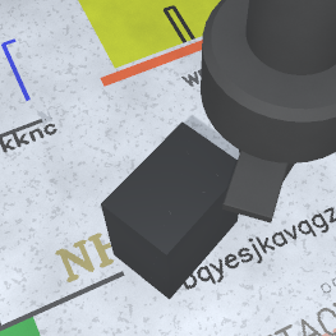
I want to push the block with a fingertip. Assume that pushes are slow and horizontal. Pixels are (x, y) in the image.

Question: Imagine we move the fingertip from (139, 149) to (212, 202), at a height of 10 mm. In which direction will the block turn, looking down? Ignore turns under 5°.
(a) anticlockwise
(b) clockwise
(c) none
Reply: b

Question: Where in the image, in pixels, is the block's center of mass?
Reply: (175, 213)

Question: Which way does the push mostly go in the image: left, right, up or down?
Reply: right
